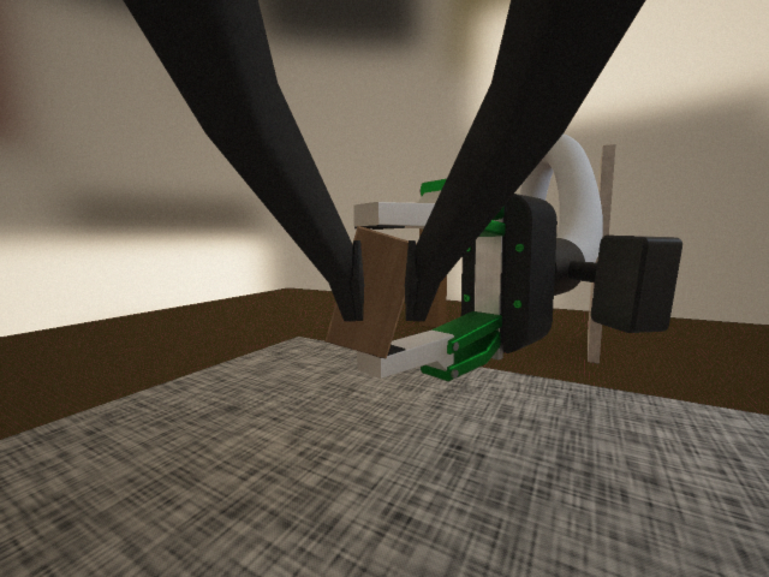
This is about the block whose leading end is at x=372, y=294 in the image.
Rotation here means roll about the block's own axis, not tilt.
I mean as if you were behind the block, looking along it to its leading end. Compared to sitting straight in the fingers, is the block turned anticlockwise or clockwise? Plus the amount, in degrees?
17° anticlockwise
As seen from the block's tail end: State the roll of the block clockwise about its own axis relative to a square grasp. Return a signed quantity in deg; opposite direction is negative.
-17
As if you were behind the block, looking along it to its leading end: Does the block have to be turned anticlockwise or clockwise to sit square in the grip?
Clockwise
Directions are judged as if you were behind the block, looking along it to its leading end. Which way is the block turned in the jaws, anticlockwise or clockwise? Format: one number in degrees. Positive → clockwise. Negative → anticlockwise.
-17
